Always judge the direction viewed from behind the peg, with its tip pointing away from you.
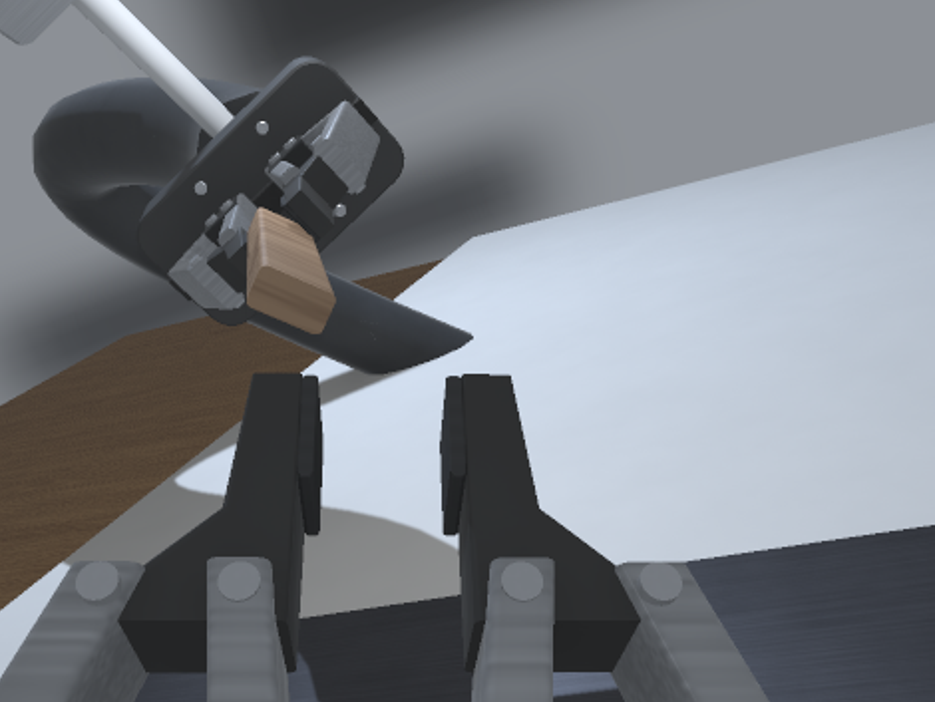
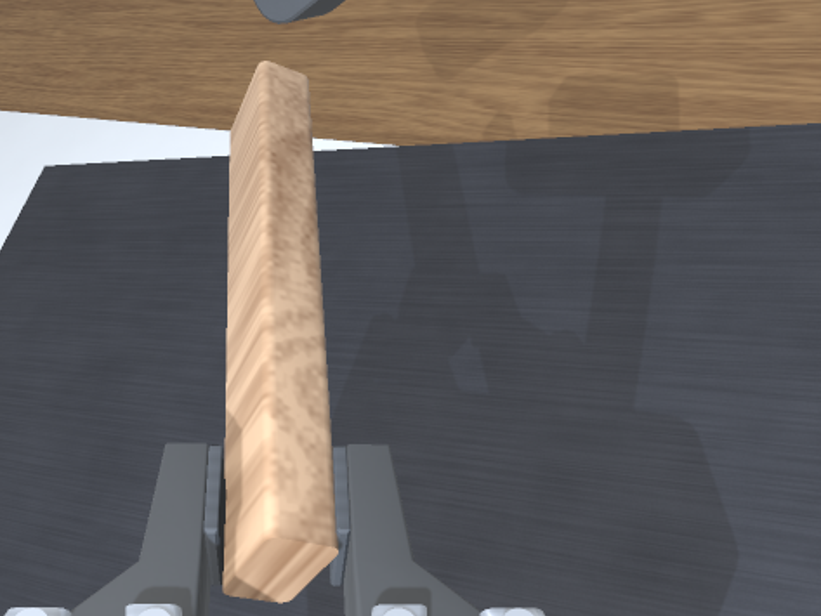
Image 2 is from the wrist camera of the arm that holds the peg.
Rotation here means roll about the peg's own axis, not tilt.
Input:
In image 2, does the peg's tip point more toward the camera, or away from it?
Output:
away

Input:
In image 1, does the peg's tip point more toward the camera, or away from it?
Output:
toward

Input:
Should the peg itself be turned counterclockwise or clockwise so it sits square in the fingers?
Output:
counterclockwise

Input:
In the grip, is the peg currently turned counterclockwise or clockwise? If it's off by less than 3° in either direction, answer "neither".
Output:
clockwise
